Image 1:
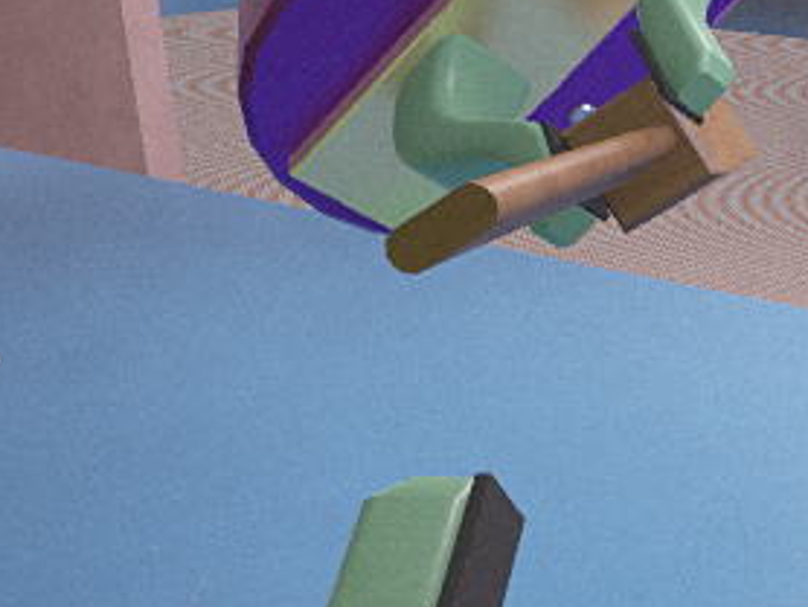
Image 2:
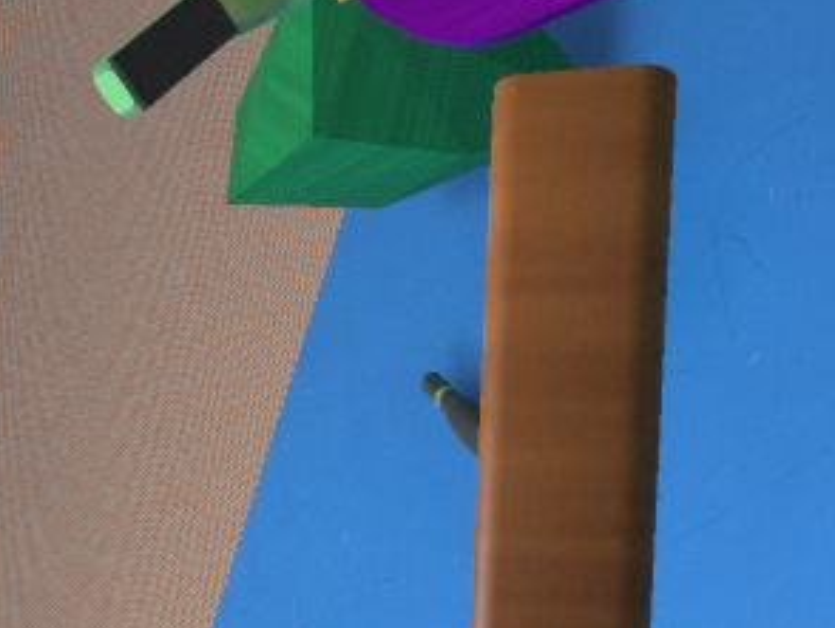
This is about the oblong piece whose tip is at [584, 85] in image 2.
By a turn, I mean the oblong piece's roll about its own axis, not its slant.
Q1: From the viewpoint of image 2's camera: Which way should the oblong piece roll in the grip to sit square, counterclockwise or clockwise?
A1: Clockwise
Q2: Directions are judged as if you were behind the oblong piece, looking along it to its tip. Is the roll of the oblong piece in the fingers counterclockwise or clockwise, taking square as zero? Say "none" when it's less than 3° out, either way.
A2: Counterclockwise
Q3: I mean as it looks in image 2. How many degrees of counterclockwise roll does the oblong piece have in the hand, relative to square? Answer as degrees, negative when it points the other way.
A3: 12
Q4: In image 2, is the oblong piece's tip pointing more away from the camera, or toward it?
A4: Away
